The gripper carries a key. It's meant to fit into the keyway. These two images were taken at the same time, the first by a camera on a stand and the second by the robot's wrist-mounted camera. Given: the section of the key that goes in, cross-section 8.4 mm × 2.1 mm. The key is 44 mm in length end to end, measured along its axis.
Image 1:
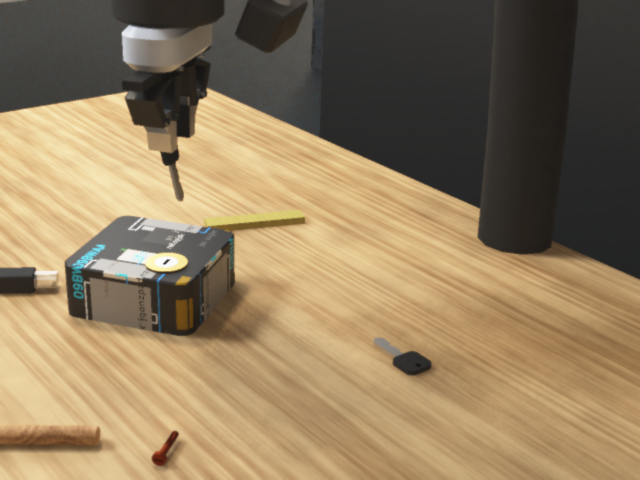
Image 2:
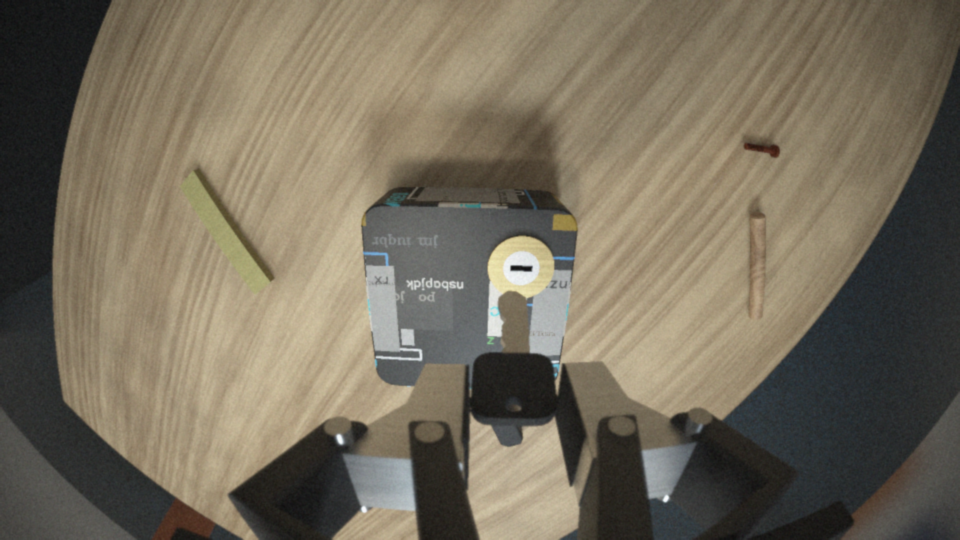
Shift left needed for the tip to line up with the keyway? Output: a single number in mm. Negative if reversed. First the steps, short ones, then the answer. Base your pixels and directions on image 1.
Tip at (181, 200), keyway at (166, 261)
Gap along the axis ≈ 40.4 mm
Pushed straight in, it lands at (182, 259)
Its miss has a component of 16.5 px right
Scale that way ≈ 1.57 px/mm
Offset = 16.5 / 1.57 = 10.5 mm
Final answer: 10.5
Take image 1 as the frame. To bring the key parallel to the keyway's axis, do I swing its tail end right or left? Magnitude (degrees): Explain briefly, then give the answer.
Tip at (181, 200)
30 mm back along its center line: (170, 155)
If it were straight, that would be at (180, 155)
The difference has a component of 9.6 px left
At about 1.64 px/mm, that's 9.6 / 1.64 = 5.9 mm
Its tail end leans asin(5.9 / 30) = 11° that way, so its tip points right
Final answer: right, 11°
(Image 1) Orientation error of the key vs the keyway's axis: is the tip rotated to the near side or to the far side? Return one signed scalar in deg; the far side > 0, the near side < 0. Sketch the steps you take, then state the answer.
Tip at (181, 200)
30 mm back along its center line: (170, 155)
If it were straight, that would be at (180, 155)
The difference has a component of 2.2 px to the far side
At about 0.55 px/mm, that's 2.2 / 0.55 = 4.0 mm
Its tail end leans asin(4.0 / 30) = 8° that way, so its tip points to the near side
Final answer: -8
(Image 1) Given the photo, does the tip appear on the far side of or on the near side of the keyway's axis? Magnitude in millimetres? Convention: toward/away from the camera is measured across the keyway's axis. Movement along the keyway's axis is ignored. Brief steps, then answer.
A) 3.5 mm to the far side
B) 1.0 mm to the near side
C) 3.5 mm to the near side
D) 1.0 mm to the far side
Image 1: tip at (181, 200), keyway at (166, 261)
Image 2: tip at (511, 293), keyway at (521, 268)
Let g be the gap along the axis, d the offset away from image 1's camera, and s the offset to the right in image 1
s ≈ 10.5 mm
In image 1 it looks 37.8 mm out along the axis: 0.9 g + 0.44 d = 37.8
In image 2 it looks -4.7 mm across the axis (right is positive): -0.99 d - 0.12 s = -4.7
Solving: g = 40.3 mm, d = 3.5 mm
Final answer: A
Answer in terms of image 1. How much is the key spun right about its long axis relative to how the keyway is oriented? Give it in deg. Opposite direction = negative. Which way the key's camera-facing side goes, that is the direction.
2
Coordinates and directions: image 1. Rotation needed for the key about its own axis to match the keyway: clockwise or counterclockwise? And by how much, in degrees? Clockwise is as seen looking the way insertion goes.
clockwise, 2°
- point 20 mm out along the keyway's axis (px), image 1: (165, 233)
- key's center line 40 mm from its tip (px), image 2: (513, 406)
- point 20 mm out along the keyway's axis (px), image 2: (526, 289)
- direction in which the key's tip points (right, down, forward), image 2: [0.05, -0.58, 0.81]
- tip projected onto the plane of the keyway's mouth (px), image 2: (503, 248)
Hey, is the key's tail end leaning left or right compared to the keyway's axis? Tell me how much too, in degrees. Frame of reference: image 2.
left, 6°
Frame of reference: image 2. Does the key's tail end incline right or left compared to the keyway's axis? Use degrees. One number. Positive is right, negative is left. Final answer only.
-6
